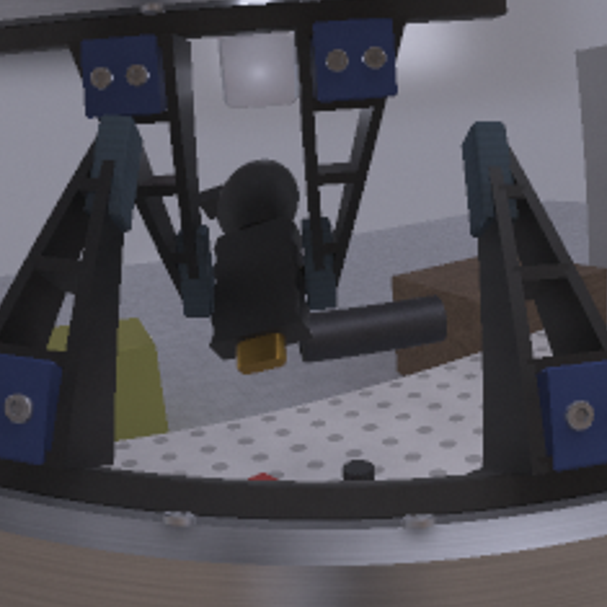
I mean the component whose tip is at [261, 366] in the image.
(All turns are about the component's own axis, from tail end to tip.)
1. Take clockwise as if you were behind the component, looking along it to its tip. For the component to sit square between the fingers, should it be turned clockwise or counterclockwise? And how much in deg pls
18° counterclockwise

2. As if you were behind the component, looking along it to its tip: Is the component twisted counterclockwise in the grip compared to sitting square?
No
